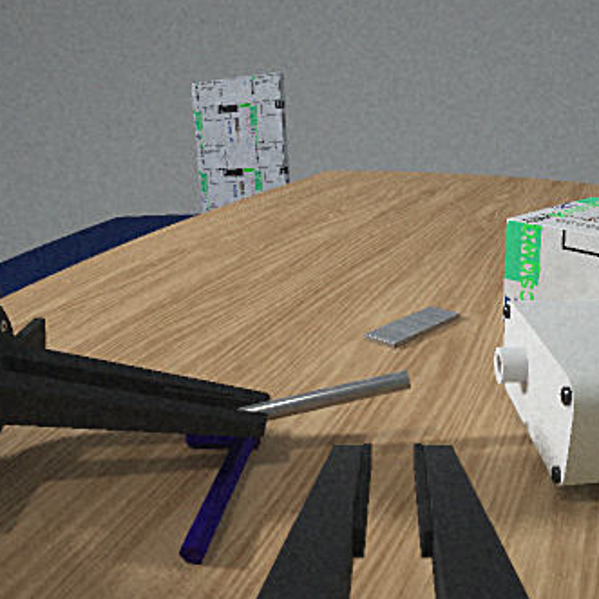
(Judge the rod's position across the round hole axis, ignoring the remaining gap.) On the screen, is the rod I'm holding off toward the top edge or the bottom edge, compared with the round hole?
bottom

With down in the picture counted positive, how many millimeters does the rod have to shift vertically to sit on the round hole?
-4 mm

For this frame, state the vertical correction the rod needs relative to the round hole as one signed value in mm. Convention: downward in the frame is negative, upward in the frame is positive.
+4 mm

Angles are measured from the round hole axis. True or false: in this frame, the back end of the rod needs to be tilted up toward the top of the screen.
True

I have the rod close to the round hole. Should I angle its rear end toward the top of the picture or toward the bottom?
Top
